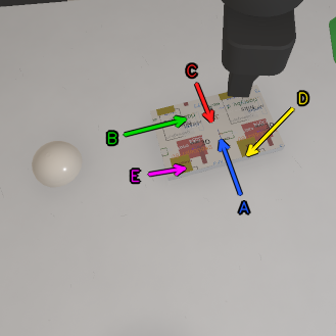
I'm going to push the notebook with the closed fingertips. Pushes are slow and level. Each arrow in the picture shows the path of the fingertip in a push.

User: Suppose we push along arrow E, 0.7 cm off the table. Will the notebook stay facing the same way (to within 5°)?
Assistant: No.
